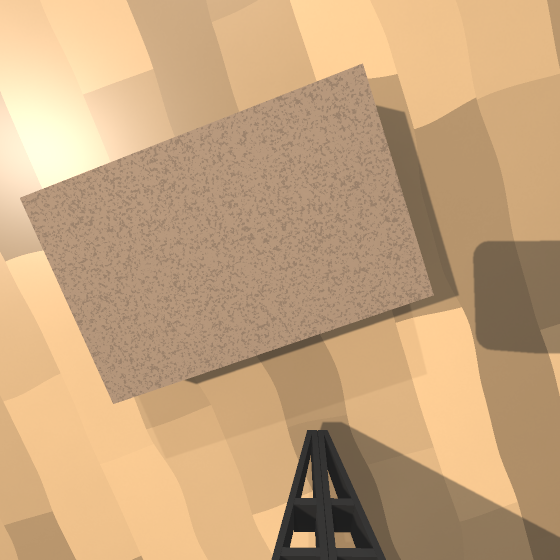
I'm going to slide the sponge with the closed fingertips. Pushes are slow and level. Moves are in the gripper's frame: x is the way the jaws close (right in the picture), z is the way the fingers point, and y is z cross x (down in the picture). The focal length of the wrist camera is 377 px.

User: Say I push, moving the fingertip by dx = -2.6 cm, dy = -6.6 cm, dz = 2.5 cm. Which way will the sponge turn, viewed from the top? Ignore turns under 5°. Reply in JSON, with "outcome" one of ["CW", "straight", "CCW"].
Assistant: {"outcome": "straight"}

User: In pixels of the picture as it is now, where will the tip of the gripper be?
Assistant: [241, 242]
